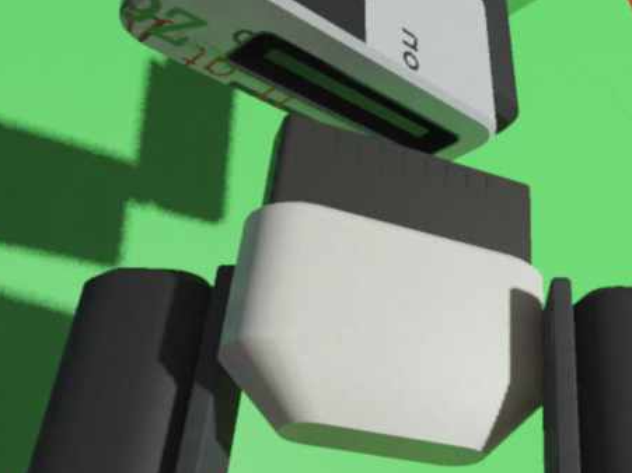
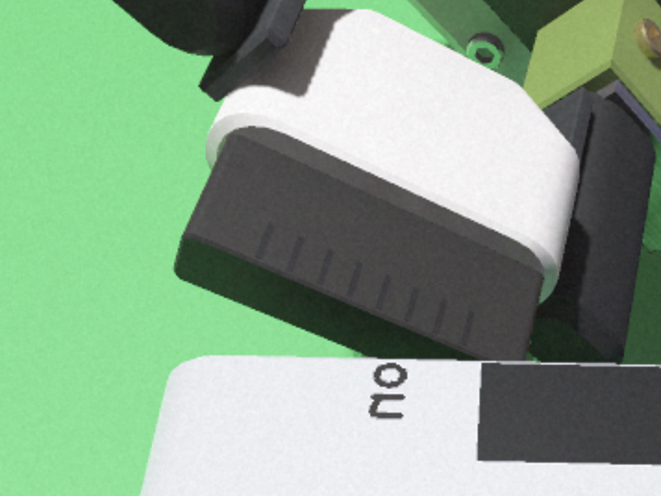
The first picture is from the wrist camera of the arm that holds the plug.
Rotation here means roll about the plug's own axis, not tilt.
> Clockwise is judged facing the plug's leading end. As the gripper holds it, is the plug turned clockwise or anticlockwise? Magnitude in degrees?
23.4° anticlockwise

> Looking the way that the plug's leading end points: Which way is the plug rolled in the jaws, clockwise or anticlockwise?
Clockwise
